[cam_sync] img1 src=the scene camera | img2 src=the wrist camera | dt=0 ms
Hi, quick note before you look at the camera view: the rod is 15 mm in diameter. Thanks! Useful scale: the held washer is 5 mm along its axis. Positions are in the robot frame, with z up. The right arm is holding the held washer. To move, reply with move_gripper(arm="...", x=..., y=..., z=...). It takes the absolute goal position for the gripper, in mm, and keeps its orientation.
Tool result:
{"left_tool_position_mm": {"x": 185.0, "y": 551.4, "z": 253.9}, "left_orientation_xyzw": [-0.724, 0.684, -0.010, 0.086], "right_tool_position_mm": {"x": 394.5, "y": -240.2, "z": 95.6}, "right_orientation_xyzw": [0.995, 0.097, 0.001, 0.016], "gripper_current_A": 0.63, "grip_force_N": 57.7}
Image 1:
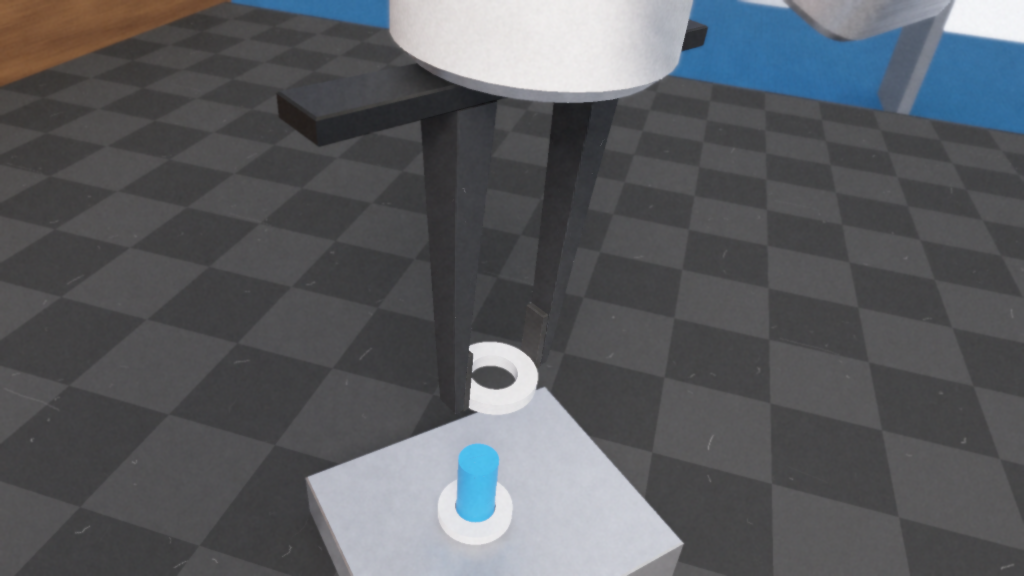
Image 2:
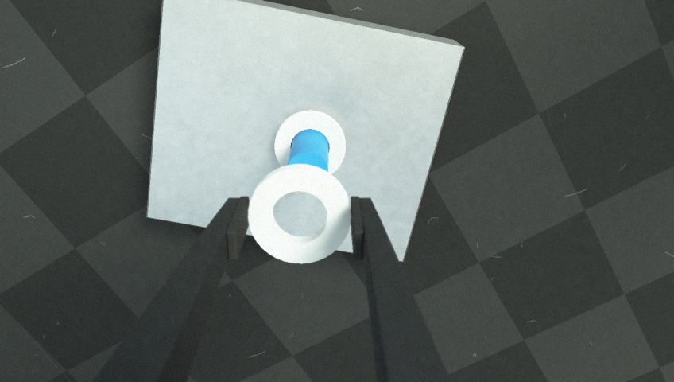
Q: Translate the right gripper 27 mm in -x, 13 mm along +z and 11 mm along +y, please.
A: move_gripper(arm="right", x=367.5, y=-229.2, z=108.6)
